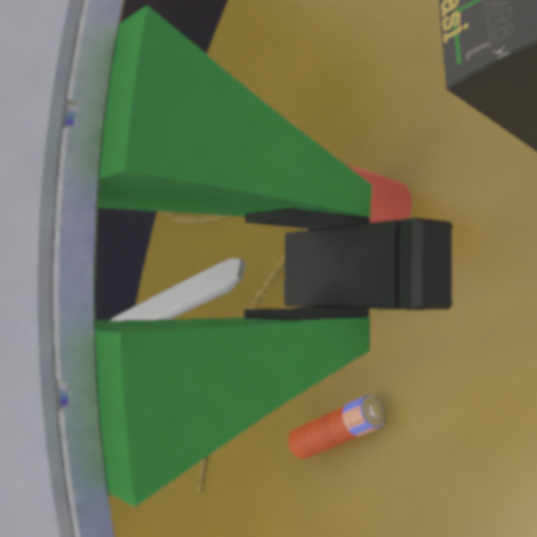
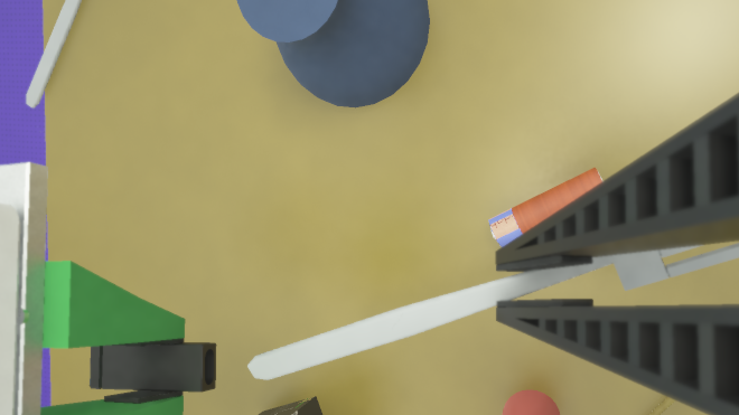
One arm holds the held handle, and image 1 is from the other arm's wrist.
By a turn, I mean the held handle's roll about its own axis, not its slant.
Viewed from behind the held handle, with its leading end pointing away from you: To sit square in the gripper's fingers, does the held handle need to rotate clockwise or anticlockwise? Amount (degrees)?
29° clockwise
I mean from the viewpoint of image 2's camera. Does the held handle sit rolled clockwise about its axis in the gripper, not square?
No
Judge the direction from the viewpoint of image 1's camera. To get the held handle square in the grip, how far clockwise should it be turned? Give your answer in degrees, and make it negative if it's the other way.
-29
